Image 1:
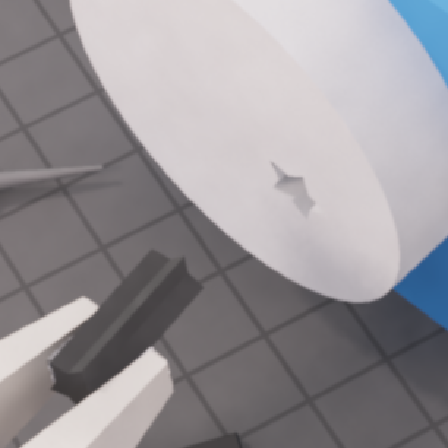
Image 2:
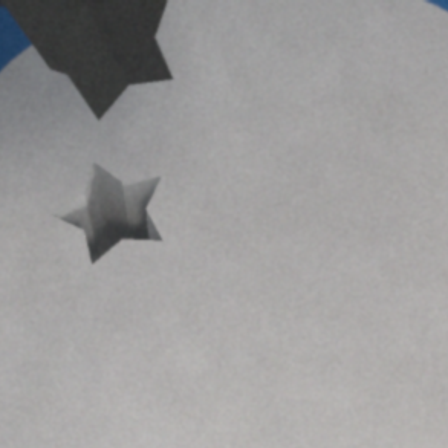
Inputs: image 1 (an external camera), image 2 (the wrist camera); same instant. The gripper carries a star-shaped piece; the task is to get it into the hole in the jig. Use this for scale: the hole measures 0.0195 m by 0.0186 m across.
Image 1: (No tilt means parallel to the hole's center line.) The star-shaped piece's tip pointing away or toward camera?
away
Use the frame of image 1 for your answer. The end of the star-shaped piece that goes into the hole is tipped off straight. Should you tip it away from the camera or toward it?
toward
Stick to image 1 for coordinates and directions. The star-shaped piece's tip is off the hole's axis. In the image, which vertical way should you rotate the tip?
Down
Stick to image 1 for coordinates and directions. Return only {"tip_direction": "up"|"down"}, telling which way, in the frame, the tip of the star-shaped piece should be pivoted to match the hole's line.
{"tip_direction": "down"}
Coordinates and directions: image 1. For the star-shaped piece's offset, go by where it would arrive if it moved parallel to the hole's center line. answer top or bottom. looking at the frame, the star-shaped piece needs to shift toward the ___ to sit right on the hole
bottom
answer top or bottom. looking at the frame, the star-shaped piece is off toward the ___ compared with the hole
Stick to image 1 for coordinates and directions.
top
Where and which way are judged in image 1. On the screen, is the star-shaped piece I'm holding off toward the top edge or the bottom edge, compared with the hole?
top
